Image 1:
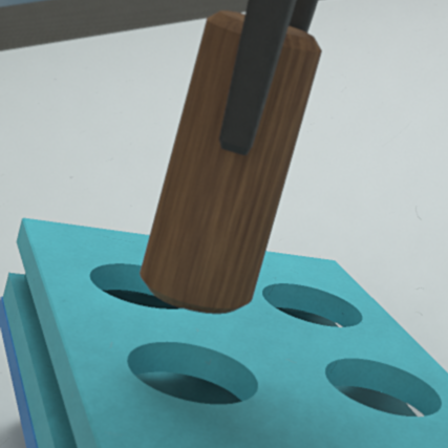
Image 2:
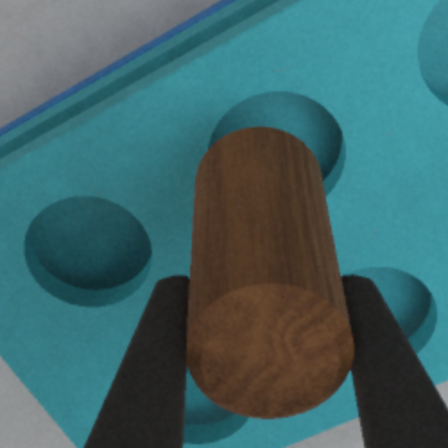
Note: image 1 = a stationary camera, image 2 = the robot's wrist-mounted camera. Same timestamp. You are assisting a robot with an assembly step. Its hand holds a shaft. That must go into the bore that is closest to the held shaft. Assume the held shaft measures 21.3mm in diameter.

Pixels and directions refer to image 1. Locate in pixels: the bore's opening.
(193, 371)
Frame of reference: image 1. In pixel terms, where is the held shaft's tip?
(194, 294)
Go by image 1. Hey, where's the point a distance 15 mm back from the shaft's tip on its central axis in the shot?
(214, 218)
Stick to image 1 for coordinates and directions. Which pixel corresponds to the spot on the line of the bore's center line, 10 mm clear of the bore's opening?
(206, 323)
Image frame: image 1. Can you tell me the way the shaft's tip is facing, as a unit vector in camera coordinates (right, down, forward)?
[-0.28, 0.95, 0.14]
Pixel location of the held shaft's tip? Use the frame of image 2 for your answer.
(257, 180)
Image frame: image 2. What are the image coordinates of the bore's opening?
(276, 156)
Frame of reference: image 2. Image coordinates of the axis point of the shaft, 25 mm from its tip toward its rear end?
(262, 254)
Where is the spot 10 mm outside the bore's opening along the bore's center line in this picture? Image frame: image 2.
(278, 180)
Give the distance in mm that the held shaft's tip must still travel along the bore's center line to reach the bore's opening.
16 mm
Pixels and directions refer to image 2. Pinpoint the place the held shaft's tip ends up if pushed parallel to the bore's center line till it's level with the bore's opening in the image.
(255, 140)
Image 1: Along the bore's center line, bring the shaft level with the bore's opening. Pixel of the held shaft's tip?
(172, 374)
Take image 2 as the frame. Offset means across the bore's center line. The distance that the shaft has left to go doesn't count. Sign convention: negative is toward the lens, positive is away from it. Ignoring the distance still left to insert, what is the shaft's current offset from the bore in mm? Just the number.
-4
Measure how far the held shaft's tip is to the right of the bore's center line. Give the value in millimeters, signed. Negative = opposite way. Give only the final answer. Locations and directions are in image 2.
-4
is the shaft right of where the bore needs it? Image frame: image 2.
no
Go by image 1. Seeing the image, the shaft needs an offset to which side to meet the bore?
The right
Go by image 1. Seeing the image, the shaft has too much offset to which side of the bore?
The left
